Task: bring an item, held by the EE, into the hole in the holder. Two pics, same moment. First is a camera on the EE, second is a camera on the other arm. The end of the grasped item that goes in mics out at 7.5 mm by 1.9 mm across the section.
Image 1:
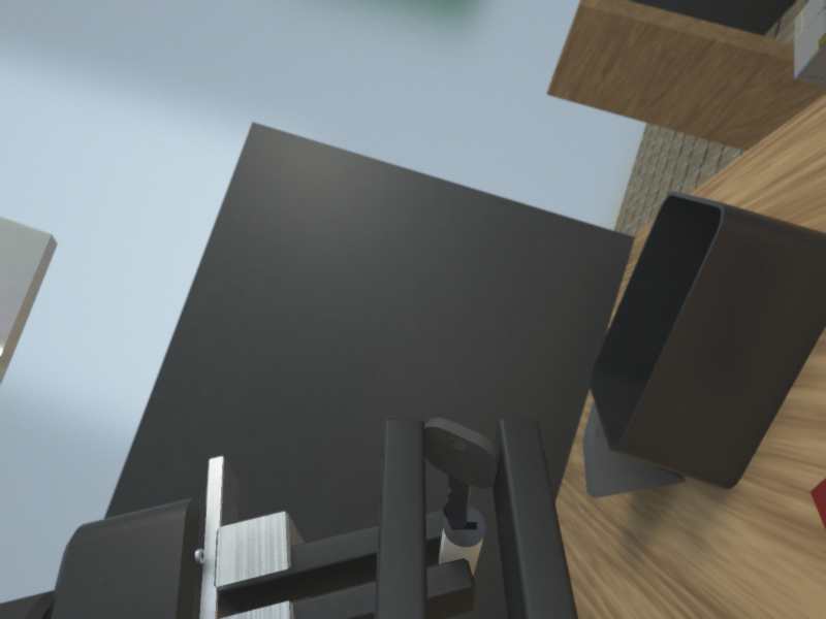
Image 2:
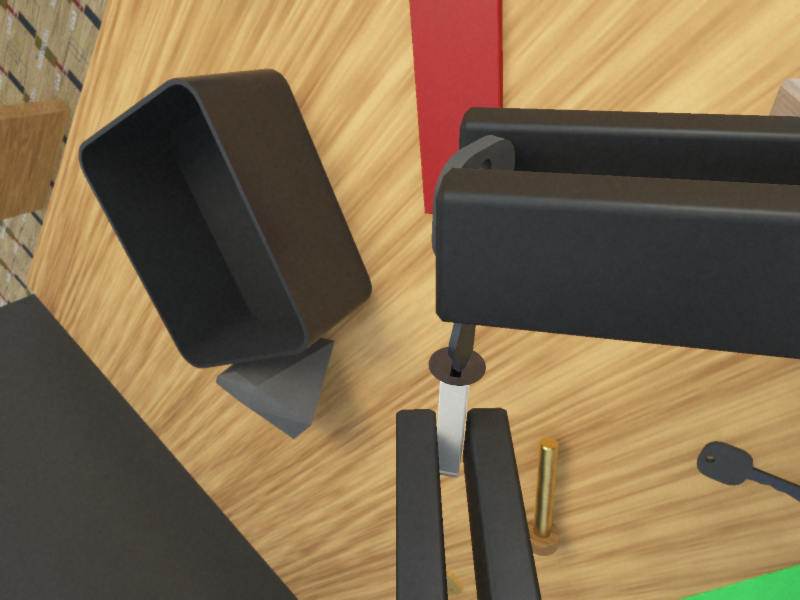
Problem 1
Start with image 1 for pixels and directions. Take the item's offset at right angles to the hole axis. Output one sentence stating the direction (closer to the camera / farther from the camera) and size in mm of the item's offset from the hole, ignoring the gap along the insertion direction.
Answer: The item is 1.5 mm closer to the camera.
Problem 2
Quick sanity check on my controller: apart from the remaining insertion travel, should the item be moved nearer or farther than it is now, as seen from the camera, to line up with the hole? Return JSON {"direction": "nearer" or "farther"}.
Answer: {"direction": "farther"}
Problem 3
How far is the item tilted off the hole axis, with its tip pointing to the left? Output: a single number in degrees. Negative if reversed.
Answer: -2
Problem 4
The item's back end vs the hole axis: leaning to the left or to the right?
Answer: Left
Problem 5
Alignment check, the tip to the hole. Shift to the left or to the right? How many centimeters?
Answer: Right, 0.32 cm
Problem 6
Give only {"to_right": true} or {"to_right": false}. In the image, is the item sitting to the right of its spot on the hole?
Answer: {"to_right": false}
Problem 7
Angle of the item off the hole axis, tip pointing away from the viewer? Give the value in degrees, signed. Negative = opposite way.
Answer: 1
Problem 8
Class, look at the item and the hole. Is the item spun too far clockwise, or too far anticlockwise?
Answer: clockwise
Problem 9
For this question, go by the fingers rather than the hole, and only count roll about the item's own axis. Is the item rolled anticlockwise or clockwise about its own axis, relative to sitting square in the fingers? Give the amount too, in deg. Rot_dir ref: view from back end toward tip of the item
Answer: Clockwise, 29 degrees
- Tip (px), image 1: (453, 524)
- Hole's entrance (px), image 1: (464, 525)
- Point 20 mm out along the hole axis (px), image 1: (470, 495)
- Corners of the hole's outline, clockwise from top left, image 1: (451, 521), (476, 521), (477, 529), (451, 529)
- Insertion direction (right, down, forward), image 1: [-0.02, 0.71, 0.70]
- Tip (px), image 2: (459, 367)
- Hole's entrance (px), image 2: (457, 365)
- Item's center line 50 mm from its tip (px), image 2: (478, 158)
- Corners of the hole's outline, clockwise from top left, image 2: (453, 353), (464, 354), (460, 377), (449, 376)
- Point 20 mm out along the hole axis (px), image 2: (463, 296)
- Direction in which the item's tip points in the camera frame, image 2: [0.01, 0.78, 0.62]
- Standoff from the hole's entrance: 0.25 cm
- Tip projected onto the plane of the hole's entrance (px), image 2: (458, 375)
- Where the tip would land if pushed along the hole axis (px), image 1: (453, 527)
